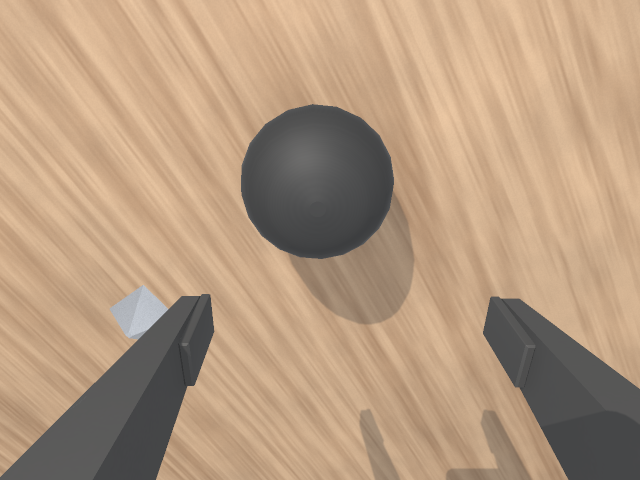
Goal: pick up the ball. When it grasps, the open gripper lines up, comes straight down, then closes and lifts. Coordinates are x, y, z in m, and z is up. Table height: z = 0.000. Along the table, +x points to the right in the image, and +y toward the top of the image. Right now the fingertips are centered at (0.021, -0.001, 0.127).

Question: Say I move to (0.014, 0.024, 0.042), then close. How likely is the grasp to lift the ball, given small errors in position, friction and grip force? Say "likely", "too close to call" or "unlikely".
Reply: likely

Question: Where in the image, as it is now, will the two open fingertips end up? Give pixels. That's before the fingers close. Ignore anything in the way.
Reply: (235, 154) and (406, 156)

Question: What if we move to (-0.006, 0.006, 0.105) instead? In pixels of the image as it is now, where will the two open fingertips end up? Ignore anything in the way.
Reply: (141, 254) and (379, 256)

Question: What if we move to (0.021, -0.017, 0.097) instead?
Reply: (236, 304) and (447, 305)
